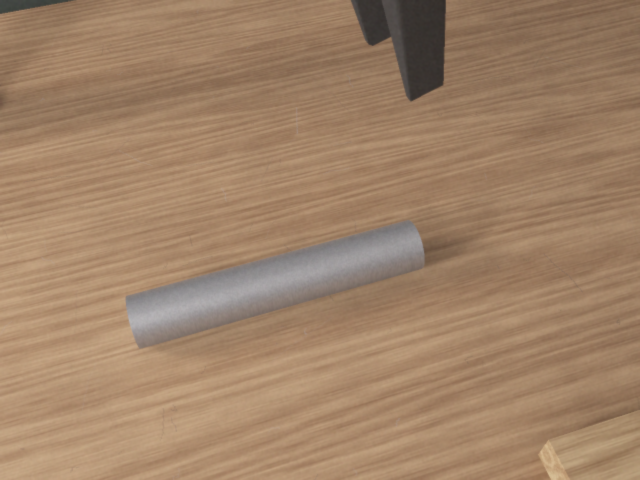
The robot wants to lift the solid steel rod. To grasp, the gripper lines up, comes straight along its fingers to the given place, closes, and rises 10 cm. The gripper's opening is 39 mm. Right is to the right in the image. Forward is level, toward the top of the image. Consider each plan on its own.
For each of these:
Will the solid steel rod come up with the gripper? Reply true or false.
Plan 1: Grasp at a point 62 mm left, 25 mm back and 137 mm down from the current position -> true
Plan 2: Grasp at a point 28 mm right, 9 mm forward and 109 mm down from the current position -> false
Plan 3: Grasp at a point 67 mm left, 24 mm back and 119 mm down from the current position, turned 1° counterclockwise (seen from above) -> false
